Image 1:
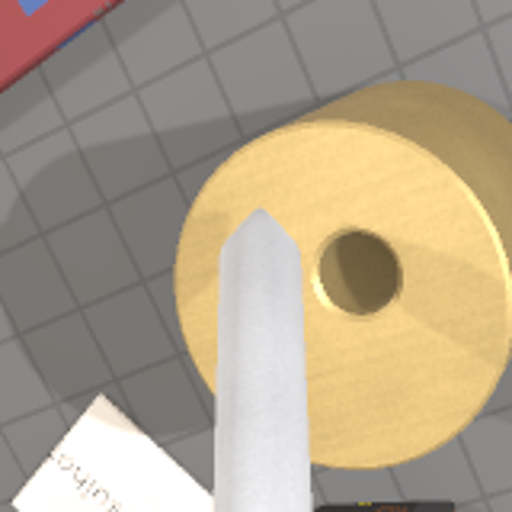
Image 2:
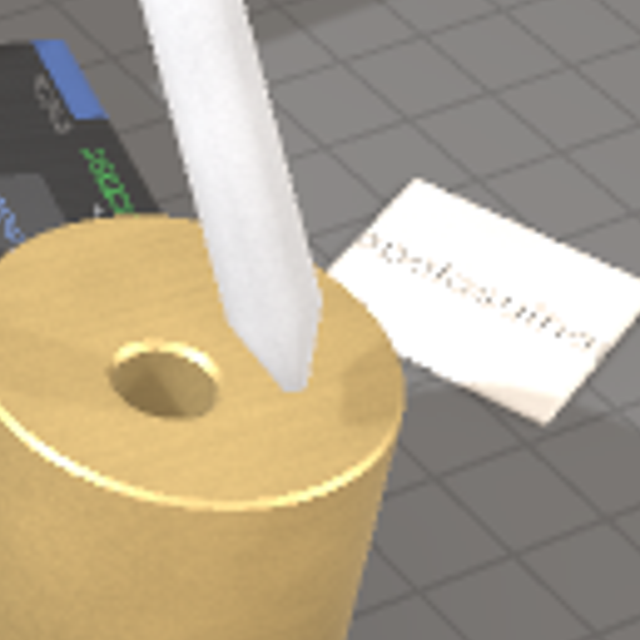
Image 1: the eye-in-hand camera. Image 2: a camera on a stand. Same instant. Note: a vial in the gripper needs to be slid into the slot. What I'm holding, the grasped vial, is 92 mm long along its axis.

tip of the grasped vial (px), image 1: [260, 216]
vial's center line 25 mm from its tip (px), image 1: [261, 334]
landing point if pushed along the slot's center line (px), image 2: [284, 433]
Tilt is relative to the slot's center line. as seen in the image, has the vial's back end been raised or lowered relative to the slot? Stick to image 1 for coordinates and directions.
it's been lowered.
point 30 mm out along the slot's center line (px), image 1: [291, 337]
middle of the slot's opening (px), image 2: [166, 379]
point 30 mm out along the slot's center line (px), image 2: [205, 184]
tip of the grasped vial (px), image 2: [295, 387]
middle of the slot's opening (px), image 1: [356, 275]
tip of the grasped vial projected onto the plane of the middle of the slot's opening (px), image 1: [277, 205]
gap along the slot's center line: 7.2 mm
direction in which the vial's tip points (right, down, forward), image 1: [-0.05, -0.76, 0.65]
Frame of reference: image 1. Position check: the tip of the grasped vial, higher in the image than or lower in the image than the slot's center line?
higher
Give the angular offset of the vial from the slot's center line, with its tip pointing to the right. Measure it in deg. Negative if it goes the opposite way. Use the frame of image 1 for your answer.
-18
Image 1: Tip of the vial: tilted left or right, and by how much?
Left by 18°
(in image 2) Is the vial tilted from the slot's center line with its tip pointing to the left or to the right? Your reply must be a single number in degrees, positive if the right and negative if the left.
25
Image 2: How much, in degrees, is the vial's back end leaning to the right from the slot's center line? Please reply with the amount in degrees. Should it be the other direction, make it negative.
-25
